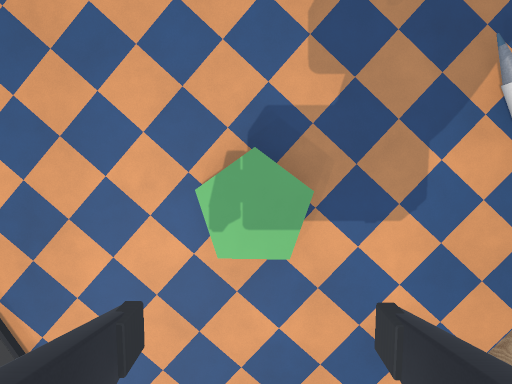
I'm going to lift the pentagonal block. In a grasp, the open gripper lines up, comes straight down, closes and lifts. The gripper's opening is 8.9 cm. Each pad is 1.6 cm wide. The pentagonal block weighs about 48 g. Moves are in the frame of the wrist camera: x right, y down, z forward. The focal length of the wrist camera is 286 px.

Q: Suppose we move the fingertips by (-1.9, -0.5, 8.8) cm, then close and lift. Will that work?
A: No

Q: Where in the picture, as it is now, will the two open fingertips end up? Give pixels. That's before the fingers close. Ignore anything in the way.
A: (166, 258) and (294, 259)

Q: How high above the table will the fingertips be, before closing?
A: 1.0 cm

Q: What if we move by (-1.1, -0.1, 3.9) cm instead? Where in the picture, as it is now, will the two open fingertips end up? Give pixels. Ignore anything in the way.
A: (153, 288) and (323, 289)

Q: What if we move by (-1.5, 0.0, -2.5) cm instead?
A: (63, 362) and (360, 365)

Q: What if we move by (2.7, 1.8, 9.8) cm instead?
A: (233, 287) and (355, 287)
